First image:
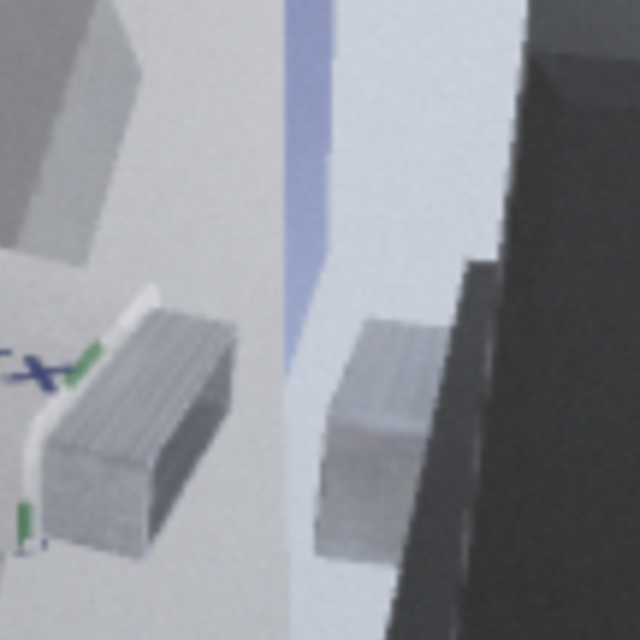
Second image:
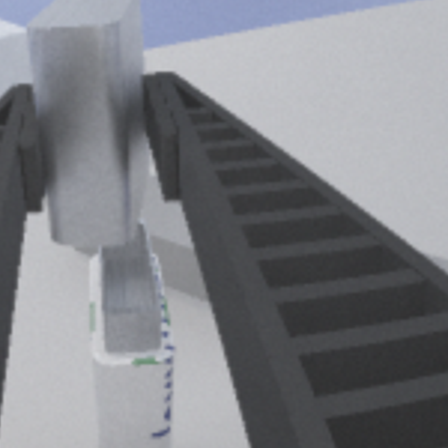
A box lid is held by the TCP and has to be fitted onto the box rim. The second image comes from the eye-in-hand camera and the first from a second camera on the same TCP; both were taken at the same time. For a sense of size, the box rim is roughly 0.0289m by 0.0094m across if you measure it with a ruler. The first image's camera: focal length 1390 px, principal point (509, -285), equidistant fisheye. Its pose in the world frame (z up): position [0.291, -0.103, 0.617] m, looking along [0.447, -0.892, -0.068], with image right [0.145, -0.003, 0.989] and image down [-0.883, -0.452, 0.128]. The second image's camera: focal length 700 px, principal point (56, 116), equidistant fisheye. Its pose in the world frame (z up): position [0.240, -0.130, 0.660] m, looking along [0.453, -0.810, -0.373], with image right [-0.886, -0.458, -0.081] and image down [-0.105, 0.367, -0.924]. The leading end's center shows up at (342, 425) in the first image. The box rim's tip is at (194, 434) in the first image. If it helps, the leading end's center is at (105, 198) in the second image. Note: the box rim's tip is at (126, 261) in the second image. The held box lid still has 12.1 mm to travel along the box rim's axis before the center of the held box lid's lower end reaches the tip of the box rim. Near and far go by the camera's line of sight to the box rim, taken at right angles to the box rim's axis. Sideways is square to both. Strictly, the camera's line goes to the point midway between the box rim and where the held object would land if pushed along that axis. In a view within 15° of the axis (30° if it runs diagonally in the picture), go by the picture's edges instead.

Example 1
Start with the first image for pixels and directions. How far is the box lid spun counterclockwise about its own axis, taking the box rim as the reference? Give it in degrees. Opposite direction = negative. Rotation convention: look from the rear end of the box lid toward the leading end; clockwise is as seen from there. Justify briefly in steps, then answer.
Across its leading end, its midline runs from (335, 494) to (349, 354)
Matched to the box rim, that would run from (337, 488) to (348, 359)
So it's rolled about 11° clockwise
Answer: -11
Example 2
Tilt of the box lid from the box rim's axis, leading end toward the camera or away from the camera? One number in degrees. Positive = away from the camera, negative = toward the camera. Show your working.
If it were straight, the box lid would be seen about 84° from end-on
It's seen about 86° from end-on
Its rear end leans 86 - 84 = 2° away from the camera, so its leading end points toward the camera
Answer: -2
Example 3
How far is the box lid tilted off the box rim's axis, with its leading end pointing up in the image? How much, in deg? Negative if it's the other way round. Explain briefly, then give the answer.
Leading end at (342, 425)
10 mm back along its center line: (463, 440)
If it were straight, that would be at (462, 445)
The difference has a component of 5.0 px up in the image
At about 11.69 px/mm, that's 5.0 / 11.69 = 0.4 mm
Its rear end leans asin(0.4 / 10) = 2° that way, so its leading end points down in the image
Answer: -2
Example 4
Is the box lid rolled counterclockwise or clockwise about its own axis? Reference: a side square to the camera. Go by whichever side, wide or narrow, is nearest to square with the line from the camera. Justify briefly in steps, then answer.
Across its leading end, its midline runs from (335, 494) to (349, 354)
Square to the camera, that would run from (333, 499) to (352, 352)
So it's rolled about 19° counterclockwise
Answer: Counterclockwise
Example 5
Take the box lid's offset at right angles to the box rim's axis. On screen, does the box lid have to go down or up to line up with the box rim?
Down
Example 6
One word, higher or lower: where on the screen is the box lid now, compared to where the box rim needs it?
higher
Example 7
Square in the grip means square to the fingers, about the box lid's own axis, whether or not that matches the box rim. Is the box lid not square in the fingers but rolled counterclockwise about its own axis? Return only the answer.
No
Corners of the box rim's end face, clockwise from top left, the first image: (240, 319), (233, 406), (140, 568), (144, 469)
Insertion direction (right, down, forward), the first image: [-0.99, -0.13, 0.07]
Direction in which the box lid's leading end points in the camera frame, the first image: [-0.99, -0.11, 0.02]
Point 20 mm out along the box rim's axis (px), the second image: (122, 157)
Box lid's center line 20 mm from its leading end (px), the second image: (95, 82)
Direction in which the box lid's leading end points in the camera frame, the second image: [0.10, 0.94, 0.32]
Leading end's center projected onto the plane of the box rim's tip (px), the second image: (108, 258)
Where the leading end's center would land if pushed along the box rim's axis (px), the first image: (200, 397)
